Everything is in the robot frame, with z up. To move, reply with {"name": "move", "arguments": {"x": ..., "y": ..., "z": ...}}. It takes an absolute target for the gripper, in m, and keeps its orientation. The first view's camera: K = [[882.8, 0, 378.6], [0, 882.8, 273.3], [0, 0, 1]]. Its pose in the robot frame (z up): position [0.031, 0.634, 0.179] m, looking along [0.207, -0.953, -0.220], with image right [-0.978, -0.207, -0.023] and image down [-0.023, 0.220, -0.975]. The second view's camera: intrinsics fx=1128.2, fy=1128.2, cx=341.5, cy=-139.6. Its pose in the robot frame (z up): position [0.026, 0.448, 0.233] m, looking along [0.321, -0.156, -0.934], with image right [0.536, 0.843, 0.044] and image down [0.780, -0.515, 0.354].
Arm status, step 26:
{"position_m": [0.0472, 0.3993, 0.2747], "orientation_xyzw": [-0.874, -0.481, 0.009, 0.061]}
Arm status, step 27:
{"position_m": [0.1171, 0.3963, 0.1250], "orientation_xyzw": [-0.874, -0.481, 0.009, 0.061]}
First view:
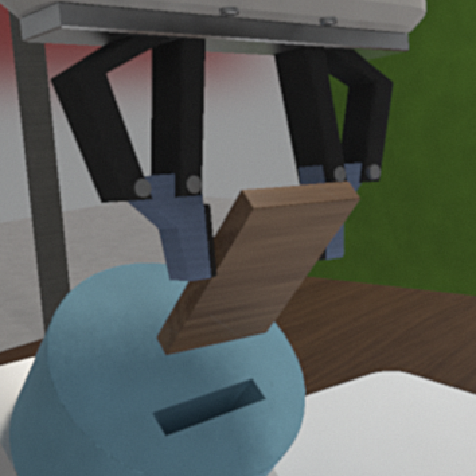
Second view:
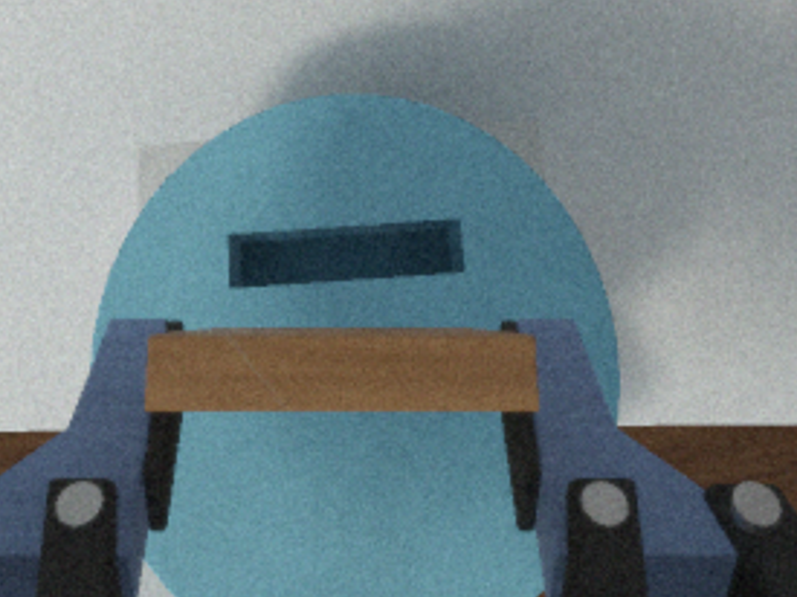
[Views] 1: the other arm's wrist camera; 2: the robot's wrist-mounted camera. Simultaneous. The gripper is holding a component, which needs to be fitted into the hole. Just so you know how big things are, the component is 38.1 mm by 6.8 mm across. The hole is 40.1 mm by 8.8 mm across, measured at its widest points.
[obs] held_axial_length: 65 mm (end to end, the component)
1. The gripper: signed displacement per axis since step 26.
[0.0699, -0.0030, -0.1497]
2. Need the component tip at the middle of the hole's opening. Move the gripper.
{"name": "move", "arguments": {"x": 0.1190, "y": 0.3971, "z": 0.1017}}
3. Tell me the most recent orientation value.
[-0.874, -0.481, 0.009, 0.061]
